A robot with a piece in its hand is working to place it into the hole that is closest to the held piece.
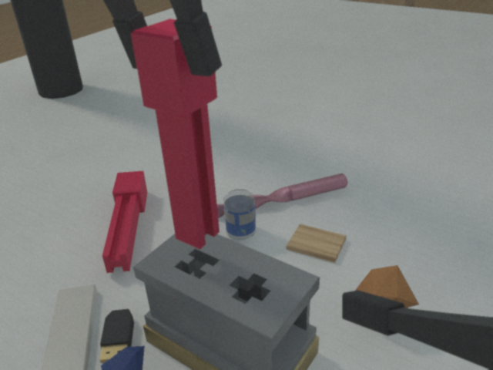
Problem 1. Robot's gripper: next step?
Move the piece 2.0 mm left and 2.0 mm closer to the camera. Then slide it straight in.
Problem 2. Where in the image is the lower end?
x=198, y=236
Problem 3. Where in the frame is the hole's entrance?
x=197, y=263
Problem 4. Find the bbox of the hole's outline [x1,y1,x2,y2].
[176, 248, 217, 278]
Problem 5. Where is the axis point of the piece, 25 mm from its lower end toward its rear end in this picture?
x=192, y=194
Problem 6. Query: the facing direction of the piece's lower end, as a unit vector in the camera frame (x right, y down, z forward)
[0.05, 0.84, 0.54]
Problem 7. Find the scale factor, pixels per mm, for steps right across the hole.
2.0
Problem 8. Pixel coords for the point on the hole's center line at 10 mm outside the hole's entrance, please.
x=195, y=248
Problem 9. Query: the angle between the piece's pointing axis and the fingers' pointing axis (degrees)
14
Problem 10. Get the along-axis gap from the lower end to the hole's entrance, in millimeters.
15.4
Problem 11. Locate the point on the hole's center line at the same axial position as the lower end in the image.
x=194, y=239
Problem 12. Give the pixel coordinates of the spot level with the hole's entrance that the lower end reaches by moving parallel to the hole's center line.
x=200, y=260
